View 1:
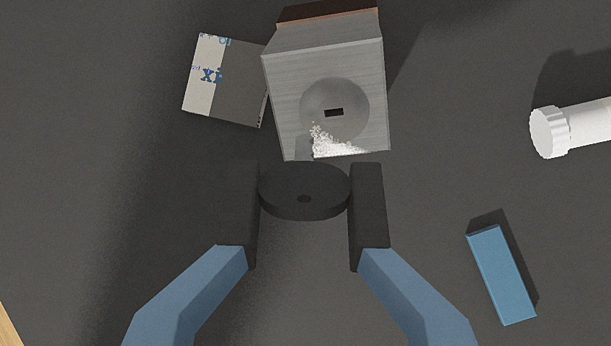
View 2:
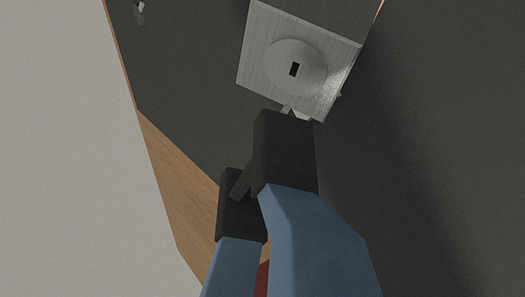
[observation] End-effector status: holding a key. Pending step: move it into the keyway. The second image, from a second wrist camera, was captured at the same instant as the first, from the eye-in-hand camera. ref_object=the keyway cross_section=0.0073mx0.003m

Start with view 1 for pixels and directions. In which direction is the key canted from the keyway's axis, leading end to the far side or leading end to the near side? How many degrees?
1° to the far side

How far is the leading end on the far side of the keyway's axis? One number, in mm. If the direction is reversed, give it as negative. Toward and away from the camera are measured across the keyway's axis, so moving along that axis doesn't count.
+6.7

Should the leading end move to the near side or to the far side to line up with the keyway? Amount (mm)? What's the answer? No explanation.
6.7 mm to the near side

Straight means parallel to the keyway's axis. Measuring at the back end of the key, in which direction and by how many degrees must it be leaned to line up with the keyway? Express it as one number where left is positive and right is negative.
+5°

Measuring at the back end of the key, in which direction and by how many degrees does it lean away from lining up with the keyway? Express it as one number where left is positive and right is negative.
-5°

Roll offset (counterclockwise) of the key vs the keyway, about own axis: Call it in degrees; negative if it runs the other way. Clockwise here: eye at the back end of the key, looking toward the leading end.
-11

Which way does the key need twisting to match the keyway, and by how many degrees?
Counterclockwise, 11°

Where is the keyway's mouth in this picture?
(333, 112)

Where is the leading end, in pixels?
(305, 136)

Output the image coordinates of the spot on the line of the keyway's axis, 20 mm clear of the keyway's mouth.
(332, 135)

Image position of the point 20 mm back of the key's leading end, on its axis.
(304, 163)

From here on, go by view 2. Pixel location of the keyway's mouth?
(294, 69)

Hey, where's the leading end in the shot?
(287, 107)

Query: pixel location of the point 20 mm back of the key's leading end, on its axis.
(269, 137)

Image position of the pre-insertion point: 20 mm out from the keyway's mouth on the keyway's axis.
(276, 99)

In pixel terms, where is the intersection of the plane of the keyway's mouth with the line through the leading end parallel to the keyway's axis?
(295, 91)

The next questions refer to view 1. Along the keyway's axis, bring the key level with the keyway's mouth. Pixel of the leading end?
(307, 124)
